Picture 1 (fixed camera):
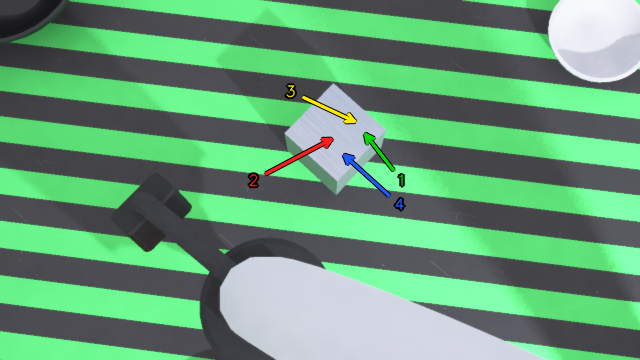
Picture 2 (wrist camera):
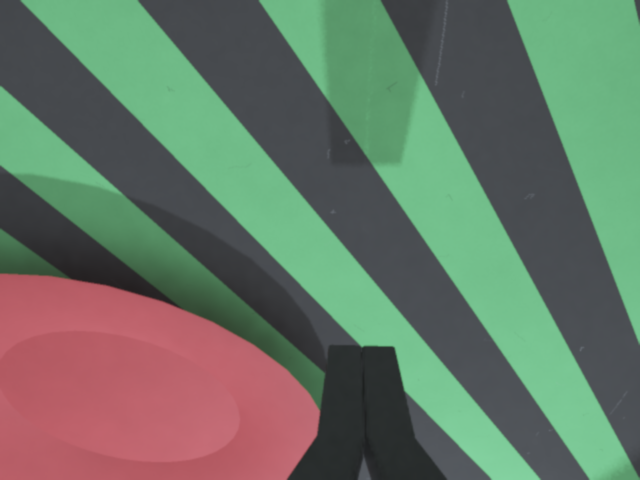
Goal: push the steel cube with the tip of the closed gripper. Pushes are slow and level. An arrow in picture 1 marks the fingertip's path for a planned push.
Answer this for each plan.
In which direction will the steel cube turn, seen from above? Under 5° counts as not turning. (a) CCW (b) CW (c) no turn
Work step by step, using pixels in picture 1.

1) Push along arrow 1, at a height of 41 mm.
Center of mass: (334, 140)
Path: (393, 169) to (365, 134)
Looking along the push, its line passes 19 mm right of the center of mass.
Pushing on the right turns it counterclockwise.
Answer: a
